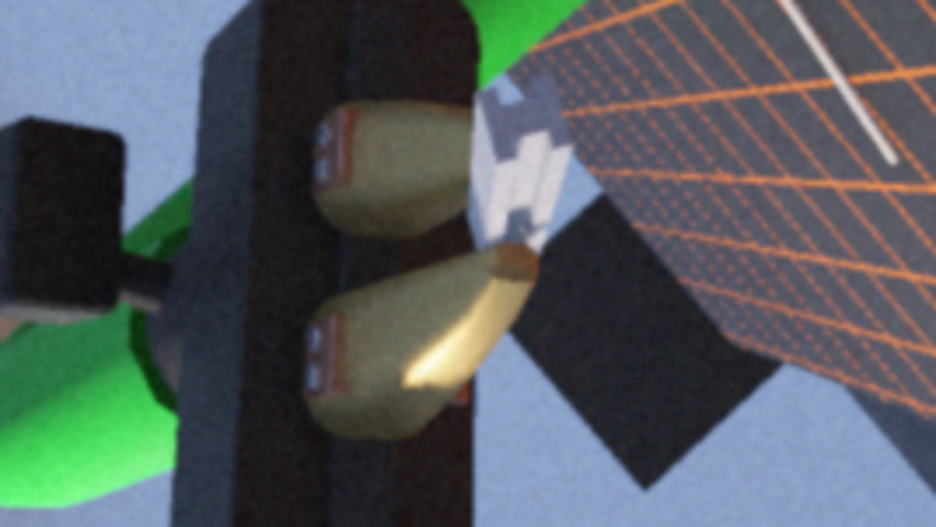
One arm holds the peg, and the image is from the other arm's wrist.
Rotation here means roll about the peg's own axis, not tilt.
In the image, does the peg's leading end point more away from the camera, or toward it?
Toward
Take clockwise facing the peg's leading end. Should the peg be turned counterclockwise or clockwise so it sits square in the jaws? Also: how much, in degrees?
Clockwise, 16°
